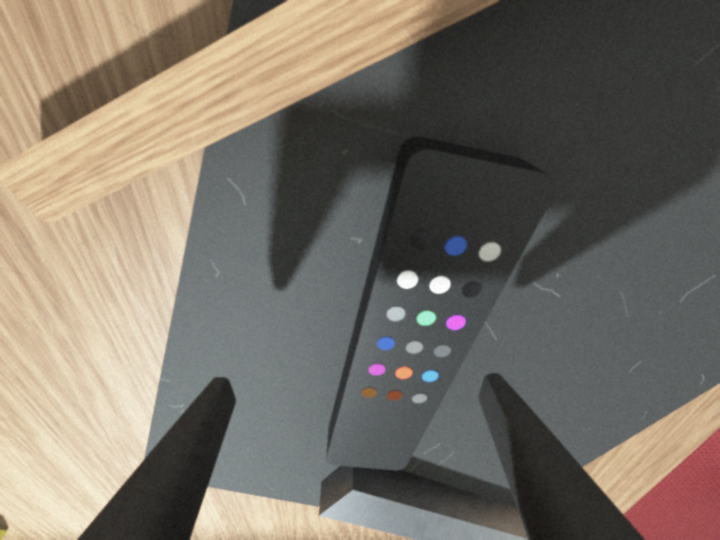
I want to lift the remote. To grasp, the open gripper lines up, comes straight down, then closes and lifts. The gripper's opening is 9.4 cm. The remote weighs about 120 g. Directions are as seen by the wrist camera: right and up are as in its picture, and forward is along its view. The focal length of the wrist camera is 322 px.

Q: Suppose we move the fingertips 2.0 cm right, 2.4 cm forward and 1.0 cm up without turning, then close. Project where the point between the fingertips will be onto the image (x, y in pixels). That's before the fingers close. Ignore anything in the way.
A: [402, 346]

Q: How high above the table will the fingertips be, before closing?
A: 0.9 cm

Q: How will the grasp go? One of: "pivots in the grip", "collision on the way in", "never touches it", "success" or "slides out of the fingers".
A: success

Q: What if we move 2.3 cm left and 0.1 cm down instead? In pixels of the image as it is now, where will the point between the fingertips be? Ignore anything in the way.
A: [296, 391]

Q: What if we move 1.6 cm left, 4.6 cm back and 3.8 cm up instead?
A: [288, 296]

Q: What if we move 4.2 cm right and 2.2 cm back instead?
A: [491, 413]

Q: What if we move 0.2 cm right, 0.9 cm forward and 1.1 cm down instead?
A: [363, 405]

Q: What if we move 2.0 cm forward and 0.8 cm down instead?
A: [357, 388]
